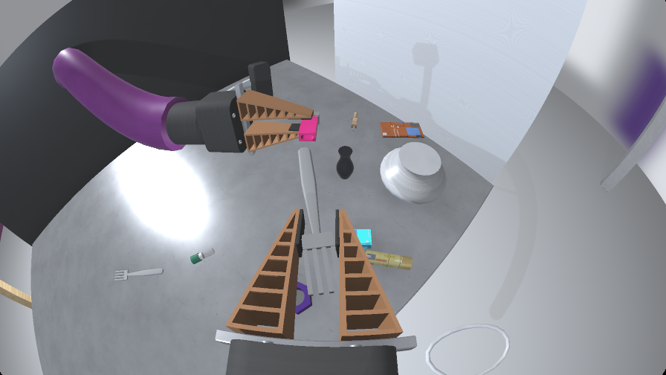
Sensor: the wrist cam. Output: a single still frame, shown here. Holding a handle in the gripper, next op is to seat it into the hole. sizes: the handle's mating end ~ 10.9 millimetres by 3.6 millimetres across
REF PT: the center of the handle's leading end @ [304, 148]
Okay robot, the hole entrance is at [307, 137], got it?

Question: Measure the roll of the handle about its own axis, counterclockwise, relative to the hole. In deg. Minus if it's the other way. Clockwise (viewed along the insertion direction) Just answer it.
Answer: 0.0
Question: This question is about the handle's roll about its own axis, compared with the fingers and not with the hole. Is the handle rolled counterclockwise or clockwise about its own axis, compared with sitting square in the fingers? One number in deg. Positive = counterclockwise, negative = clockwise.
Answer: 0.0
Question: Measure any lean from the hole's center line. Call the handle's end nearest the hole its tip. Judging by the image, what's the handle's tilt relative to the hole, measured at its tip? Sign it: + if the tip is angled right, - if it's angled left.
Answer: -9.9°
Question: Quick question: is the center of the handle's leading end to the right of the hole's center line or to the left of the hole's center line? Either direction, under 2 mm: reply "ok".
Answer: ok
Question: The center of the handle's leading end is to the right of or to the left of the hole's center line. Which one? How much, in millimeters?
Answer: Left, 1 mm
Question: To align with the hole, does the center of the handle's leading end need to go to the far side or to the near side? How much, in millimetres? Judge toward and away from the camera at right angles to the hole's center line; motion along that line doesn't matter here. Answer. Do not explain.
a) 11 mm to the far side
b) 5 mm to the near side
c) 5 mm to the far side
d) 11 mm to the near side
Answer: c
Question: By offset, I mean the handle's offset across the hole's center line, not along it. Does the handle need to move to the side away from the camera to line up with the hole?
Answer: Yes
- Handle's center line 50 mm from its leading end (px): [309, 187]
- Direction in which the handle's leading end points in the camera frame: [-0.17, -0.68, 0.72]
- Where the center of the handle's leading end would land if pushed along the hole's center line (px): [306, 132]
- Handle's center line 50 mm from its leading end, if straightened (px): [297, 188]
